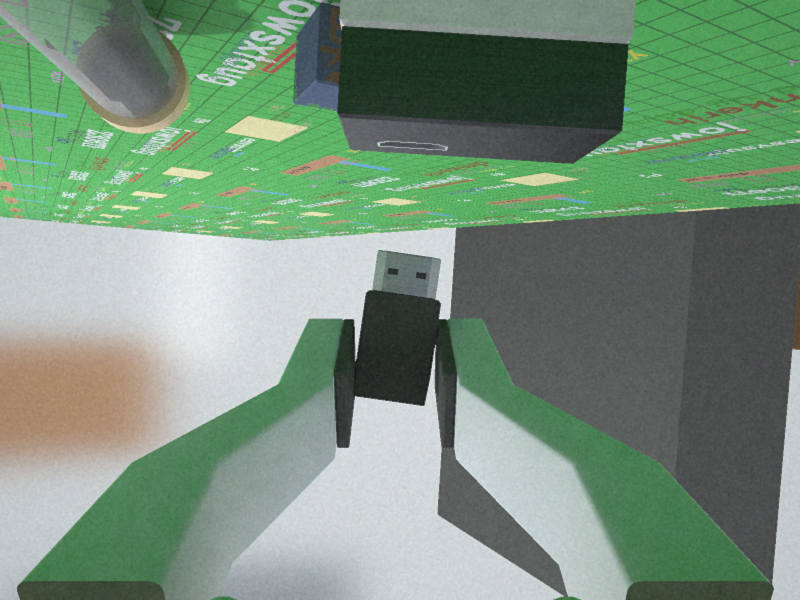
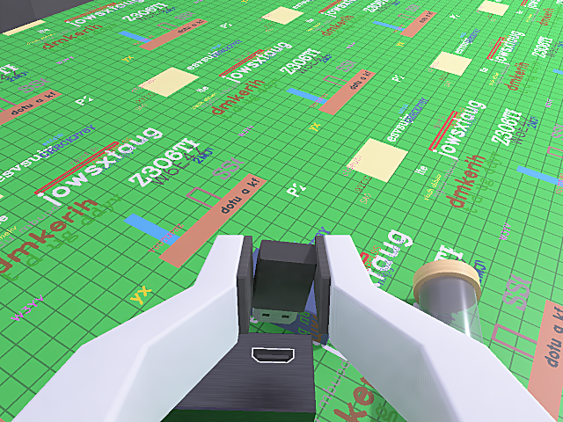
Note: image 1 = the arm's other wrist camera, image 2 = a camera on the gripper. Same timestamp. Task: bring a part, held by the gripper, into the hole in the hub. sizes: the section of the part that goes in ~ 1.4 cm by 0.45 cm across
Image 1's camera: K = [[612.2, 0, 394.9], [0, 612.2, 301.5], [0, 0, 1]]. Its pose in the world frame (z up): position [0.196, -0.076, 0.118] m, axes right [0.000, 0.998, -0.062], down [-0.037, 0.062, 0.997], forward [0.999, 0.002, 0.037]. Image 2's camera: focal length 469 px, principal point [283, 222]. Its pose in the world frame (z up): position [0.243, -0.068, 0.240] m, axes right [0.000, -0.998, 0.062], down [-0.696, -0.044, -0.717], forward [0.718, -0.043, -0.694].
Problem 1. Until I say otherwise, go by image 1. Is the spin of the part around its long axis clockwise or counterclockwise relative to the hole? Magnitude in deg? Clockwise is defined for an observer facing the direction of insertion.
0.0 degrees
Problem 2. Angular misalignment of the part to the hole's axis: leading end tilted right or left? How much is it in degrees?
4.7 degrees right
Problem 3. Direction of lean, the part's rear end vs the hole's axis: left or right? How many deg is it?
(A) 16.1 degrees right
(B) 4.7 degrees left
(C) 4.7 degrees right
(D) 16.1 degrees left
B
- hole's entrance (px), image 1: [412, 145]
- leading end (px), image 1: [409, 254]
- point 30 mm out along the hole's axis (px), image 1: [404, 283]
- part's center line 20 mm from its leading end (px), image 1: [396, 344]
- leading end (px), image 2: [274, 317]
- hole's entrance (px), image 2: [273, 355]
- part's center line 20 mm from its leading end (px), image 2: [282, 278]
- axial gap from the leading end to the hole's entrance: 23.6 mm
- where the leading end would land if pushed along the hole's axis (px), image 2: [270, 355]
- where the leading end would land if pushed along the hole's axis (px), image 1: [416, 145]
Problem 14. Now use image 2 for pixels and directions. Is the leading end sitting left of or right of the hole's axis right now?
left
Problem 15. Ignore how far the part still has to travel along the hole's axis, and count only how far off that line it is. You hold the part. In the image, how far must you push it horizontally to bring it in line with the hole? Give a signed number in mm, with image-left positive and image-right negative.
-0.8 mm
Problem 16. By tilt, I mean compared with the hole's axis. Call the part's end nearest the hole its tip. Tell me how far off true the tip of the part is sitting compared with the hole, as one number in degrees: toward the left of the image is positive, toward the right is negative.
4.7°
